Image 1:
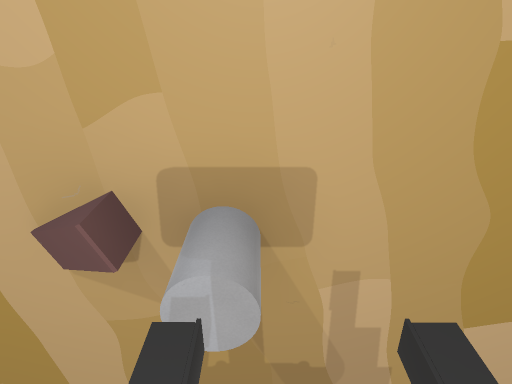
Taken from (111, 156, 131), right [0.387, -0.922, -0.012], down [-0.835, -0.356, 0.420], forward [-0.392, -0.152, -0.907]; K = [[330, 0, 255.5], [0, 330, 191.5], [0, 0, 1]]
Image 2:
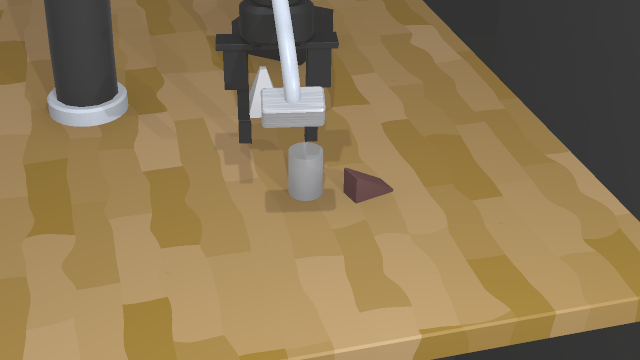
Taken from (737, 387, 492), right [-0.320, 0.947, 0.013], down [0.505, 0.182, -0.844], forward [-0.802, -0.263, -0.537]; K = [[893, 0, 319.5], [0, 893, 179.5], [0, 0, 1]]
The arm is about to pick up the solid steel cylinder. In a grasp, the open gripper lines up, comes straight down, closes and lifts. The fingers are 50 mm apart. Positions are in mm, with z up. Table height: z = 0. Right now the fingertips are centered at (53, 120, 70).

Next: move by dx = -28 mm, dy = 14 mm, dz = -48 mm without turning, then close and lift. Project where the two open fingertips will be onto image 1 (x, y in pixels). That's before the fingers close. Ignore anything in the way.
(167, 276) and (288, 276)

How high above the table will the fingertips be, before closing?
22 mm

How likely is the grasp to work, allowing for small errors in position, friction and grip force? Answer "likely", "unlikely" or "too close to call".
likely
